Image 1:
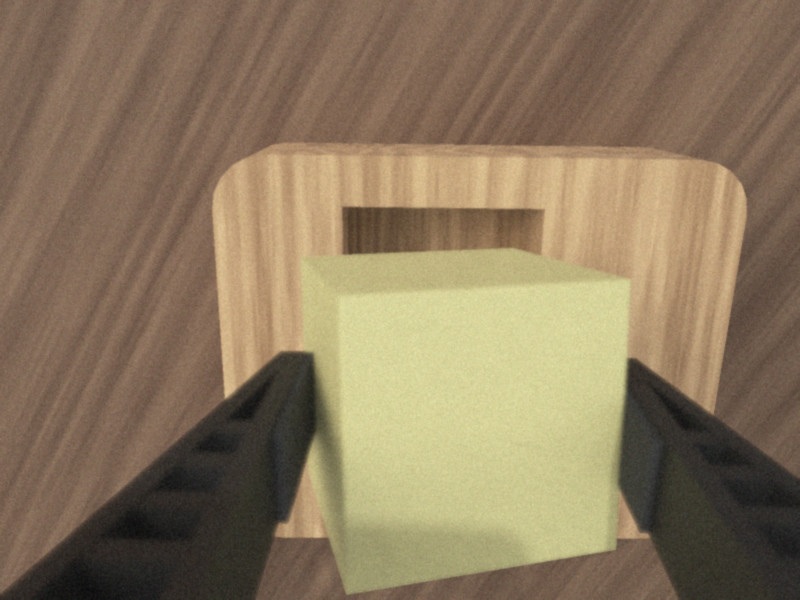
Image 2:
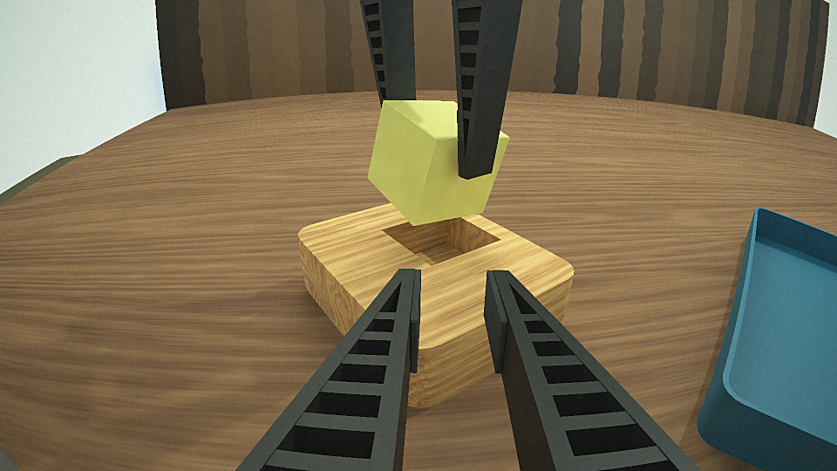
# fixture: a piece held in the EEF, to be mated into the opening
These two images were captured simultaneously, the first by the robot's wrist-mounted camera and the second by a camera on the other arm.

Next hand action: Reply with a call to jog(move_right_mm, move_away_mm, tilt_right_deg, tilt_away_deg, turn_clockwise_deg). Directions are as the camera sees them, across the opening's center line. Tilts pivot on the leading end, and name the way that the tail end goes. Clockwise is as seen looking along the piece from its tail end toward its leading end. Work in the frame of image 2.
jog(7.6, -2.7, -14, 7, 0)
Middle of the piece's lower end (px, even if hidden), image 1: [410, 357]
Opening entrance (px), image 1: [440, 304]
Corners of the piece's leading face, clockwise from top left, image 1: [302, 258], [509, 250], [505, 444], [310, 467]
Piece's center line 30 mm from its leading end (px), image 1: [467, 413]
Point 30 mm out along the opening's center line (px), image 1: [453, 359]
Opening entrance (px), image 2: [440, 234]
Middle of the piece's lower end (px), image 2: [424, 195]
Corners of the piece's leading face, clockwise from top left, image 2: [368, 179], [433, 171], [481, 213], [413, 226]
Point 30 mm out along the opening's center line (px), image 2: [441, 174]
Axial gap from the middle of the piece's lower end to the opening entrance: 18.5 mm
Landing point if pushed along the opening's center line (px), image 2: [424, 232]
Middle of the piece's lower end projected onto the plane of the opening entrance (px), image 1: [408, 324]
